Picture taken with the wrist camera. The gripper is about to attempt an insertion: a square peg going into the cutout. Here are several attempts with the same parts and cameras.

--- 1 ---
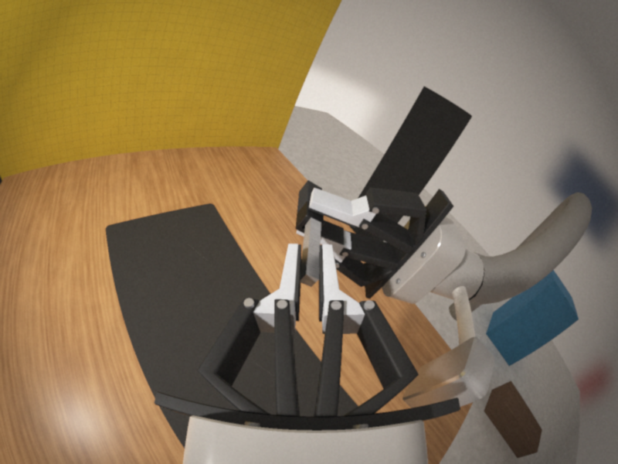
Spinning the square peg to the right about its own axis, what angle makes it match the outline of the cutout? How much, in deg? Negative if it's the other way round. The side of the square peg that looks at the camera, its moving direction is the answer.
4
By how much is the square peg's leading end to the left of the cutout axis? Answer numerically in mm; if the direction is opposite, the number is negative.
-2.4
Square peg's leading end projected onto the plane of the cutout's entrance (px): (313, 223)

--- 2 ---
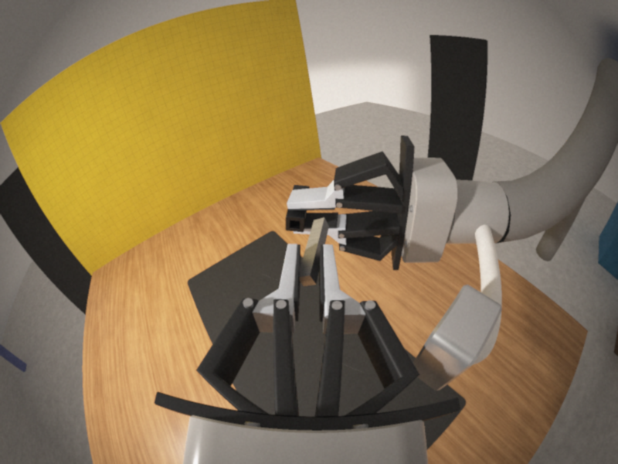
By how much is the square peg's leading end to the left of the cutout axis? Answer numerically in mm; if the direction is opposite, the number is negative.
-19.4
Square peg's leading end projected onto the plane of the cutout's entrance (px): (322, 207)

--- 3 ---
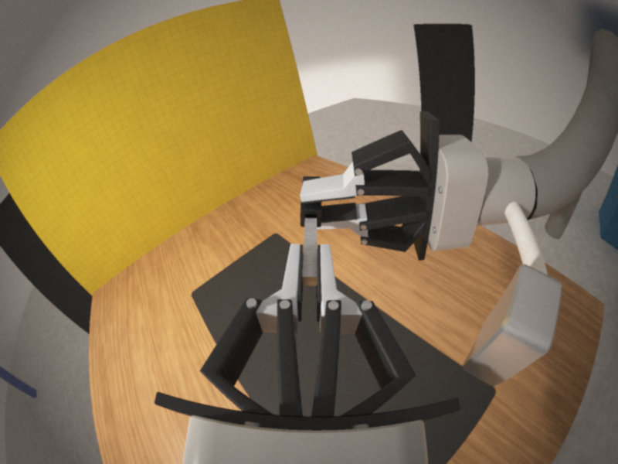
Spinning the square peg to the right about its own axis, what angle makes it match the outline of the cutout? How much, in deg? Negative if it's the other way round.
0
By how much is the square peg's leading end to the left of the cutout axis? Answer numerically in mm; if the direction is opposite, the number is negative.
0.0
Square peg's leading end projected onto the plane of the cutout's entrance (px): (310, 219)

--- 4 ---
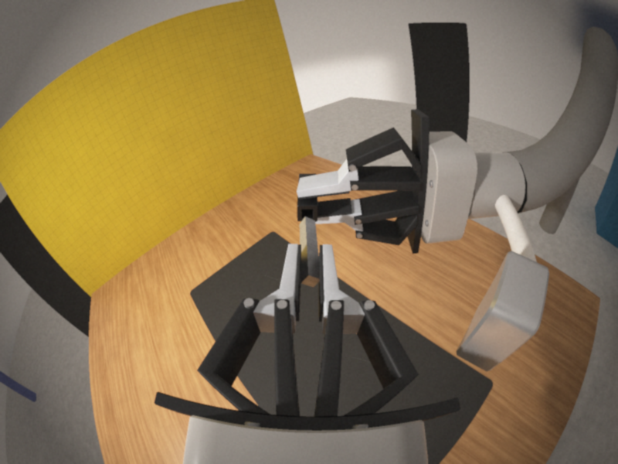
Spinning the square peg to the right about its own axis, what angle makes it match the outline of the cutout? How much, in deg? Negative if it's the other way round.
-31
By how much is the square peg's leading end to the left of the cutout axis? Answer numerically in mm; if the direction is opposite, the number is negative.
0.0
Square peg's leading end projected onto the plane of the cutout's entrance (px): (307, 212)
